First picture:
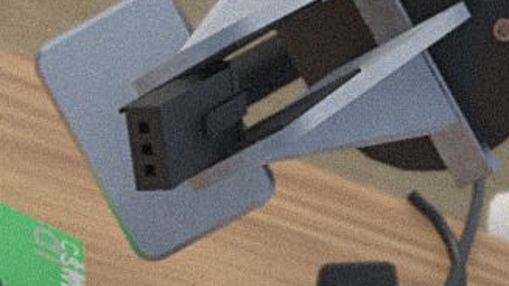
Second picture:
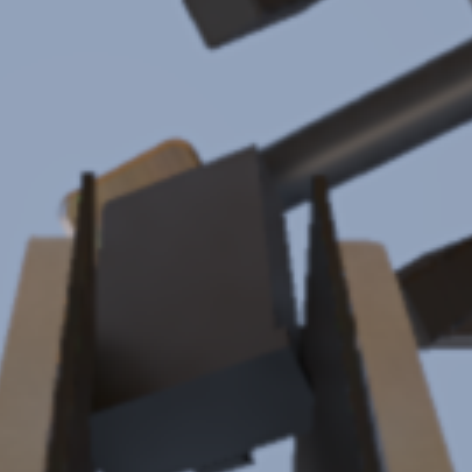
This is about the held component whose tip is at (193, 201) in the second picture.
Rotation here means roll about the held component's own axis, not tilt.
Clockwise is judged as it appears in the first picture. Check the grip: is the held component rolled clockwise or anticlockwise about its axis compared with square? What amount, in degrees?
Clockwise, 25°
